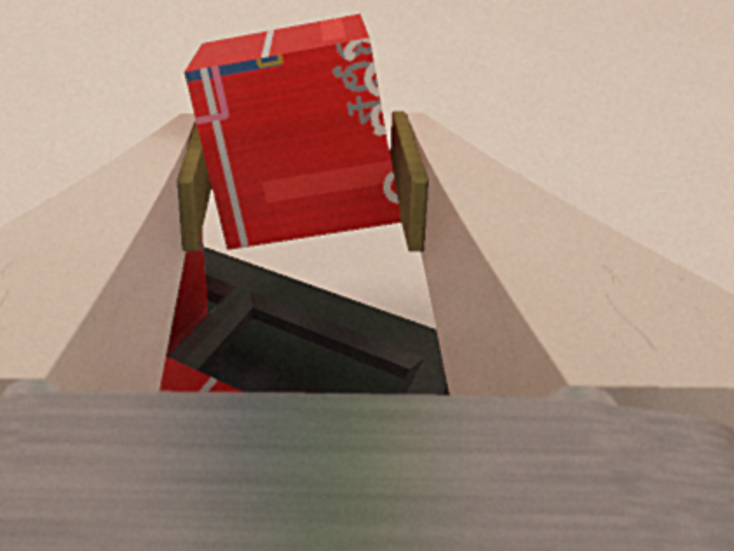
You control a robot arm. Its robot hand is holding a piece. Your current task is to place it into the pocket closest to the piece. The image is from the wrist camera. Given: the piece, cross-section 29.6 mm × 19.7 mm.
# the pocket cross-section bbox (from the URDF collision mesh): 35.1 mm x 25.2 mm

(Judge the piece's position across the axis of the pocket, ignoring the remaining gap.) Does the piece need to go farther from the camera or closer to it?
Closer to the camera, by 7 mm.

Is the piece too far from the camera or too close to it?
Too far from the camera, by 7 mm.

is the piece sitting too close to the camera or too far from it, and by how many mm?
too far from the camera, 7 mm

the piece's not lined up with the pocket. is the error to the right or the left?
to the right

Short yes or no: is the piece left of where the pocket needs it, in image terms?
No

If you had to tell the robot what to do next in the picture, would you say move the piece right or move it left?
I'd say move it left.

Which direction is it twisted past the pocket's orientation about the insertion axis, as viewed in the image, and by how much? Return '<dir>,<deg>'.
counterclockwise,28

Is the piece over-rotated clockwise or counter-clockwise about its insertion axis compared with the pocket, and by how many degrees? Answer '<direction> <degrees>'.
counter-clockwise 28

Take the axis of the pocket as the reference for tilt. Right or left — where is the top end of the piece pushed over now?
It is pushed over to the left.

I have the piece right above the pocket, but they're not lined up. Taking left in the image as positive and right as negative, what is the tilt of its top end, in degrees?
10°

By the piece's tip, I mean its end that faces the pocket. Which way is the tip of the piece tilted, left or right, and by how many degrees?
Right, 10 degrees

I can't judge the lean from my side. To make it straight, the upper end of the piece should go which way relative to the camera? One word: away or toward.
toward
